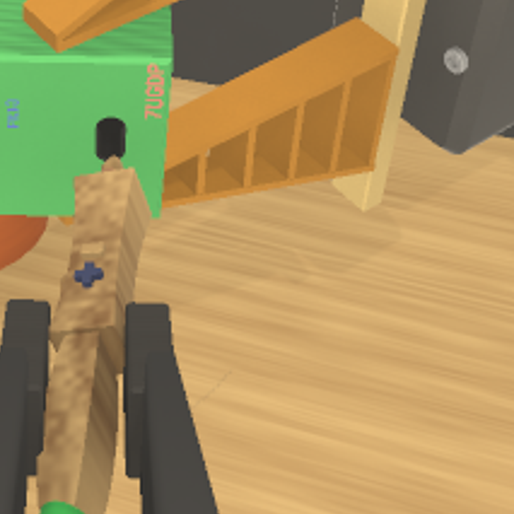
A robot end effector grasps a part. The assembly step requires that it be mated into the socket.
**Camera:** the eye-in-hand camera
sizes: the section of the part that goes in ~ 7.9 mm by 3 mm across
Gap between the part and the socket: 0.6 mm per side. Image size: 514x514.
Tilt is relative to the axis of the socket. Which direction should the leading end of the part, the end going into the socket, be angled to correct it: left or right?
left
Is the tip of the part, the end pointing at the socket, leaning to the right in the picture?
Yes
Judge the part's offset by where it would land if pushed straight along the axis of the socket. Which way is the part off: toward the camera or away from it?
Away from the camera, 1.2 mm.
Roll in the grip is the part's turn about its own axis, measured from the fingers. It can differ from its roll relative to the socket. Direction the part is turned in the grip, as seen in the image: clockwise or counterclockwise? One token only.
counterclockwise
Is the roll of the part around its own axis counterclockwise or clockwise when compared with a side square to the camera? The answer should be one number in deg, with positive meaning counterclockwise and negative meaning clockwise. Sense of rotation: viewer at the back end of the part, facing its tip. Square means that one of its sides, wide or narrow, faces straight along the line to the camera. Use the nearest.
22
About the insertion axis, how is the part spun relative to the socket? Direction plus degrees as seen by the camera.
CCW 18°
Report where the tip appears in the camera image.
[117, 167]
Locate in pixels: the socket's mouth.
[110, 139]
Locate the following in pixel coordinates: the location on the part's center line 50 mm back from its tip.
[79, 435]
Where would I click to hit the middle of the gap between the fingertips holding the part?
[87, 342]
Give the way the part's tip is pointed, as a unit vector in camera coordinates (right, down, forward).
[0.13, -0.71, 0.69]
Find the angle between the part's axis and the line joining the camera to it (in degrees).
44 degrees
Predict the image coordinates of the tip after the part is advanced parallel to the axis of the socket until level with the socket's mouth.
[117, 145]
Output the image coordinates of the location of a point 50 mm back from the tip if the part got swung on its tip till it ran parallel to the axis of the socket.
[117, 436]
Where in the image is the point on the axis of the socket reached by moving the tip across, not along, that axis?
[110, 162]
